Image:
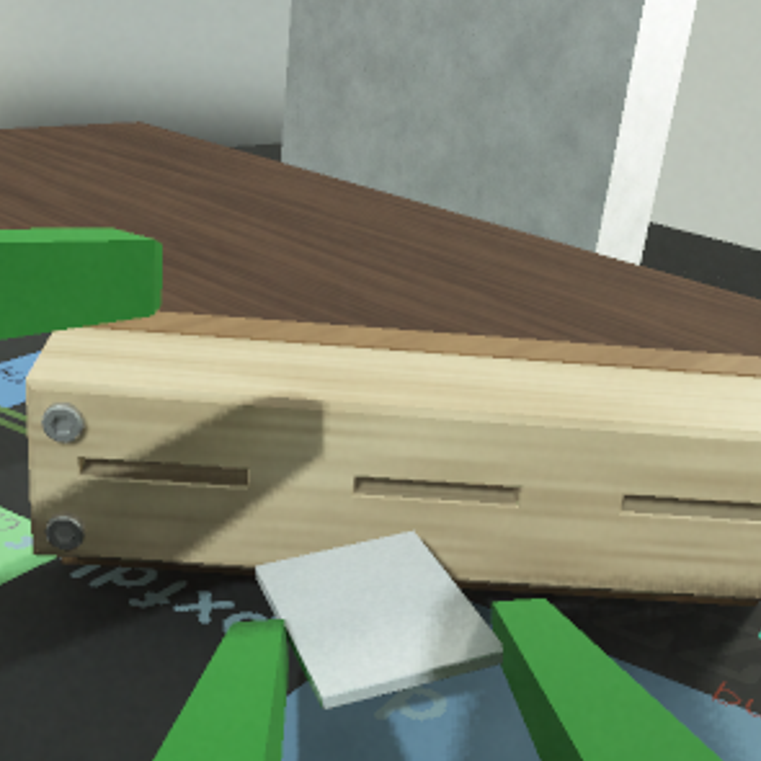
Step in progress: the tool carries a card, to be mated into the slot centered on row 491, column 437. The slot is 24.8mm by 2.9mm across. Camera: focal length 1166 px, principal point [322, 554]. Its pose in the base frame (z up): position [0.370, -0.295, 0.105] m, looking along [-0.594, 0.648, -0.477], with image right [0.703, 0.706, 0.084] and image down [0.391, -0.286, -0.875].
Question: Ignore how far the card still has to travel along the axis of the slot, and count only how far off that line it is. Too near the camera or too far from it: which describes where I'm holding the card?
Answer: Too far from it.

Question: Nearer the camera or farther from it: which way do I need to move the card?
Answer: Nearer the camera.

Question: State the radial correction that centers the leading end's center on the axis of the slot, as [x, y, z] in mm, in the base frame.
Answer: [10.3, 10.8, 6.6]

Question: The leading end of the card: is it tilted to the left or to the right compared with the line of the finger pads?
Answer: Left

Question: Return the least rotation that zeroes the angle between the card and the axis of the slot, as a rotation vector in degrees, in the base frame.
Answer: [0, 0, -16]

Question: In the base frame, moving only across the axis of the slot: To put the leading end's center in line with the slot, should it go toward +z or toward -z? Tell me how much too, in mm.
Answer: 7 mm +z

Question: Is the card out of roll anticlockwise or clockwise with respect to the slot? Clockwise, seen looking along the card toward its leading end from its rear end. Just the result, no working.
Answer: Anticlockwise

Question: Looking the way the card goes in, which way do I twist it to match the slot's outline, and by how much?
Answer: Clockwise, 9°

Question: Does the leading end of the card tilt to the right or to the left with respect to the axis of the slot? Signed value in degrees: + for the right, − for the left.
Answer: -16

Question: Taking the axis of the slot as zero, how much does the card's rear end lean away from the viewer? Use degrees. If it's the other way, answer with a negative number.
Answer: 4
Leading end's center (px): [335, 553]
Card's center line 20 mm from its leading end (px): [382, 627]
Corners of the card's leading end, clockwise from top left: [254, 565], [413, 530], [413, 542], [256, 578]
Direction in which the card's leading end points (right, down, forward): [-0.30, -0.48, 0.82]
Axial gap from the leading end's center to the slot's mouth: 9 mm
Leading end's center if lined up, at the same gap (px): [444, 520]
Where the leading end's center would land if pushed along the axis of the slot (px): [333, 524]
